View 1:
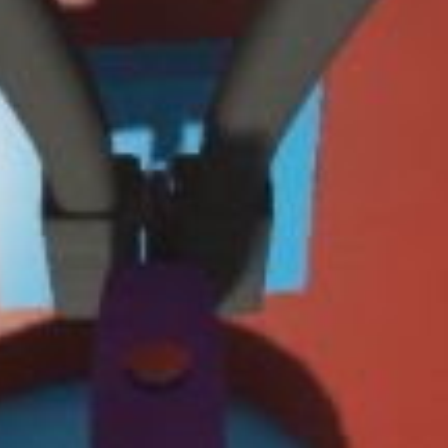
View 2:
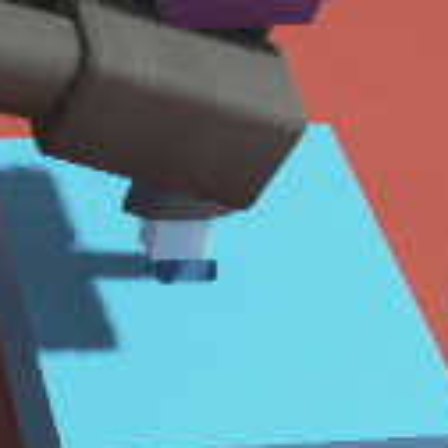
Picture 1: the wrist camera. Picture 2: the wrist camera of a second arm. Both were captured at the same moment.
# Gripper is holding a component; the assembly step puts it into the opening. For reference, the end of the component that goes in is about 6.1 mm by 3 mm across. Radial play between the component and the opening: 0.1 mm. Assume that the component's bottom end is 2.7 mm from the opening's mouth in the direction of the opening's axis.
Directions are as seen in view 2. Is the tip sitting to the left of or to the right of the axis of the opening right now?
left
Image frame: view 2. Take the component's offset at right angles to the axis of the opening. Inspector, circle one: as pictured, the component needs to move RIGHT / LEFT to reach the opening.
Right
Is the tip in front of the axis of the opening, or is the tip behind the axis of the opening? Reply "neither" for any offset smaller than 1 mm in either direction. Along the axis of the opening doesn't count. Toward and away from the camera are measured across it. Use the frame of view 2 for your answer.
neither
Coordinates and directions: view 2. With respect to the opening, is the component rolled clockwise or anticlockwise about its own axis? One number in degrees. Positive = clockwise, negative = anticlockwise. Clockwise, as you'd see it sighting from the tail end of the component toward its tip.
0.0
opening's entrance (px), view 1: x=155, y=183
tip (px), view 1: x=156, y=185
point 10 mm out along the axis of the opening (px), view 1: x=163, y=220
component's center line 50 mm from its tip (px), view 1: x=158, y=429
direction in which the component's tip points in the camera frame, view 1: [0.01, -0.66, 0.75]
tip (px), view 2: x=174, y=248
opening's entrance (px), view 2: x=184, y=271
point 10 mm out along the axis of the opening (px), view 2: x=196, y=177
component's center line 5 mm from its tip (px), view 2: x=182, y=205
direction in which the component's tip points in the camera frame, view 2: [-0.02, 0.72, 0.69]
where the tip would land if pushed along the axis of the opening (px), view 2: x=171, y=272
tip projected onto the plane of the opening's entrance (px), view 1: x=154, y=176
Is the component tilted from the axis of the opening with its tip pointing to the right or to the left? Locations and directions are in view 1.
right
